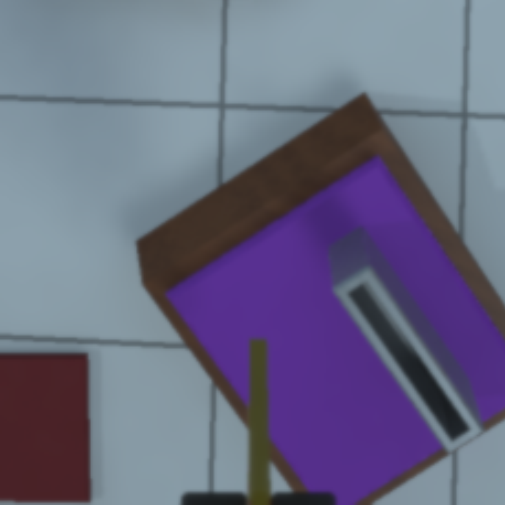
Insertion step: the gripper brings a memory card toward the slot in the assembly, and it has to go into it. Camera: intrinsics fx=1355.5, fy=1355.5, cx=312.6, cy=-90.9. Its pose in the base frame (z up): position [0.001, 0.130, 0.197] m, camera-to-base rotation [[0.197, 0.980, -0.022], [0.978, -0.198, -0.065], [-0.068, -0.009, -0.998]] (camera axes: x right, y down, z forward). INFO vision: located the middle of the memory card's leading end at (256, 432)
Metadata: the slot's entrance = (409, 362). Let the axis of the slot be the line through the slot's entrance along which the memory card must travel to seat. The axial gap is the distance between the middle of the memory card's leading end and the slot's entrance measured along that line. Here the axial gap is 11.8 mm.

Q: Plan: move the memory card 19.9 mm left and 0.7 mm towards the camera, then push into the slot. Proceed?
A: No. That move goes the wrong way. Roll the memory card 35° counterclockwise, as seen from its rear end. Shift the memory card 19.9 mm right and 0.7 mm towards the camera. Then slide it straight in.
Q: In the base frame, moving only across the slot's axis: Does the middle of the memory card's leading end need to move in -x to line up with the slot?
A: No
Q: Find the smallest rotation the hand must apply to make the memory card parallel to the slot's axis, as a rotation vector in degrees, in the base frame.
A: [1, 0, 0]
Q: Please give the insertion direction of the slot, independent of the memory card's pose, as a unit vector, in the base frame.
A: [-0.17, -0.07, -0.98]
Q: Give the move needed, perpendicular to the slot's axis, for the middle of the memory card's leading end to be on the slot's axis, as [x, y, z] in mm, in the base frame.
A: [1.2, 19.8, -1.6]
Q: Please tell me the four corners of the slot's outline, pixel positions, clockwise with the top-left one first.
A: (346, 293), (366, 280), (471, 429), (451, 442)
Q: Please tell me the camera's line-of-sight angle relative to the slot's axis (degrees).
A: 28
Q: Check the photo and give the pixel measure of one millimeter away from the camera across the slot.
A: 7.3
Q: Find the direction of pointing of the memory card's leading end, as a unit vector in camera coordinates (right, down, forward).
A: [-0.04, -0.14, 0.99]
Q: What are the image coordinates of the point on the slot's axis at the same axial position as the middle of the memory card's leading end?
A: (420, 408)
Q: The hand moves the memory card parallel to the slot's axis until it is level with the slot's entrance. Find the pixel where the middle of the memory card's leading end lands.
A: (257, 383)
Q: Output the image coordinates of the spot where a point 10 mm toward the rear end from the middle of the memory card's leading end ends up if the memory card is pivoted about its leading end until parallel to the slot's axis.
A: (256, 478)
